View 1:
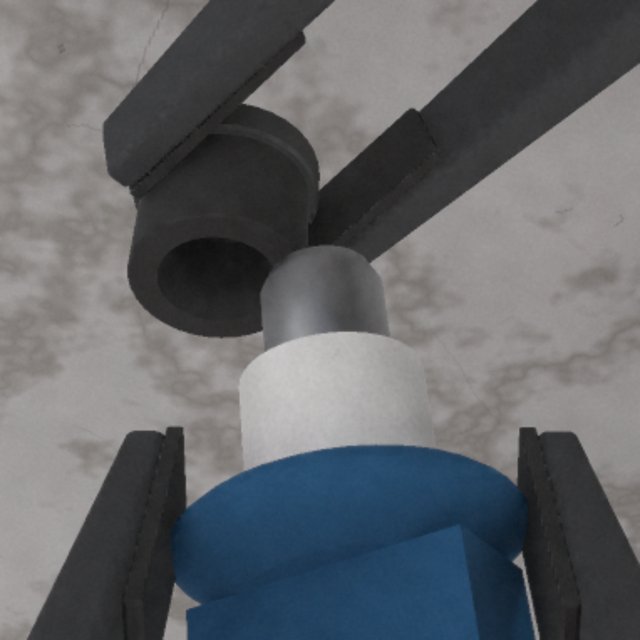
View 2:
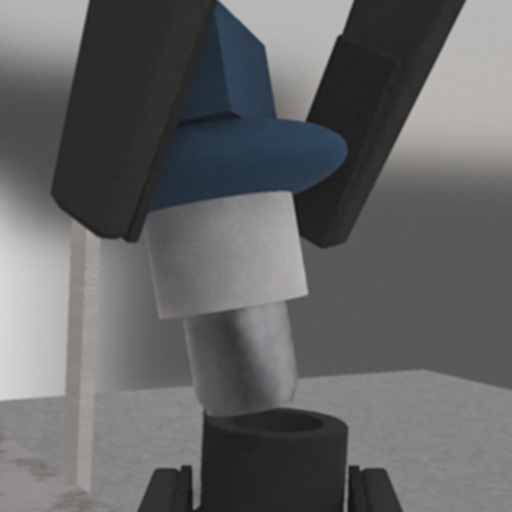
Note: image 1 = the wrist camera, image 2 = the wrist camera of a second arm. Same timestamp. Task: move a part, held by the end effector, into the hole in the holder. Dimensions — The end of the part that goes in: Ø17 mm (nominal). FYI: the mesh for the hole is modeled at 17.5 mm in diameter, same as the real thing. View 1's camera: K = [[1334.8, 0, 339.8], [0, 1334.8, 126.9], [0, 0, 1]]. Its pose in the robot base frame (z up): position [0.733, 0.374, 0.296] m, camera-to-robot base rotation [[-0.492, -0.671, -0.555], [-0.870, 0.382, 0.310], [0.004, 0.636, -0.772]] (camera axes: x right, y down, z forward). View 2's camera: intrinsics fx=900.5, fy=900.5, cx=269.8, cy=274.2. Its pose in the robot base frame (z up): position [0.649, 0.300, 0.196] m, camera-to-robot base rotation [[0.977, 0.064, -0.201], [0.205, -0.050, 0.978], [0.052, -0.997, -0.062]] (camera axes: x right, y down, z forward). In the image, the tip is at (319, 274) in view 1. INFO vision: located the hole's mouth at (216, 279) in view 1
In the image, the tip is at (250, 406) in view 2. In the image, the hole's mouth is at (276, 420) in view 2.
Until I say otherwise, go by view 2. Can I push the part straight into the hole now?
No. Tilt the part's back end 12 degrees right and 3 degrees toward the camera, pivoting on its tip. Move the part 5 mm right and 16 mm away from the camera. Then slide it straight in.
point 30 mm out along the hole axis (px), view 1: (199, 448)
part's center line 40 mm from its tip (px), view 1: (350, 551)
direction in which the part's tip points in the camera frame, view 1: [-0.10, -0.77, 0.63]
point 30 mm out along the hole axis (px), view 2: (285, 255)
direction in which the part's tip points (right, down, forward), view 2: [0.16, 0.99, 0.01]
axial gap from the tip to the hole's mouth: 6 mm
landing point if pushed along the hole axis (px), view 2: (248, 440)
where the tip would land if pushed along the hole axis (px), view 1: (320, 245)
